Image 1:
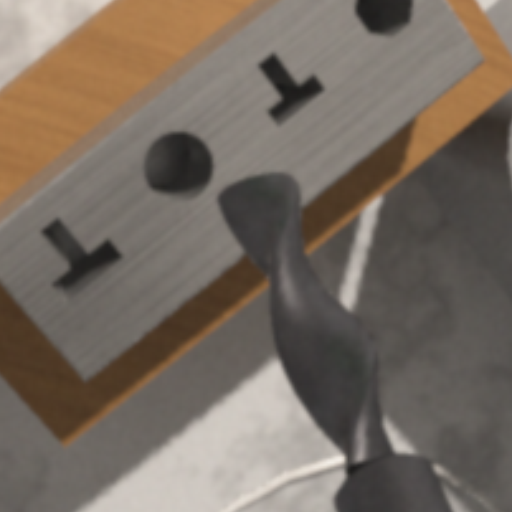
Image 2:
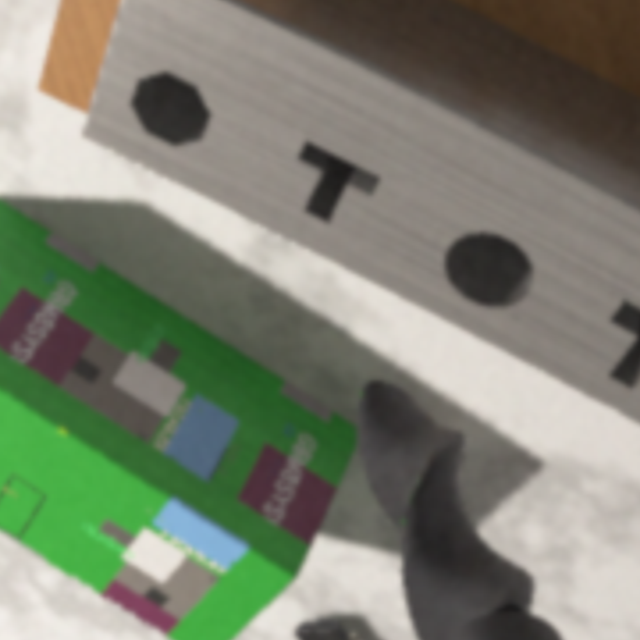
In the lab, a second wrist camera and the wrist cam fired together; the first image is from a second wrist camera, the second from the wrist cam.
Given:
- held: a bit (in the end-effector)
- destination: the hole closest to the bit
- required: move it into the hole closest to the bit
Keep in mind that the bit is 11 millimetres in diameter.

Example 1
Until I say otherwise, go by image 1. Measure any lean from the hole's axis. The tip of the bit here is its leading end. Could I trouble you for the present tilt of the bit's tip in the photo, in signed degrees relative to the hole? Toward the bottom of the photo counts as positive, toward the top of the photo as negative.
-31°

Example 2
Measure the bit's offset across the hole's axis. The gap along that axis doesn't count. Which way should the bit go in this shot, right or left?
It should go left.

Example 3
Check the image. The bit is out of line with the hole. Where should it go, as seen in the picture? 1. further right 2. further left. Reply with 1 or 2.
2

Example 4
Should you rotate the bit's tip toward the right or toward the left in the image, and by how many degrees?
Toward the right, 5°

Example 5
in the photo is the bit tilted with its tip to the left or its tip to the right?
left
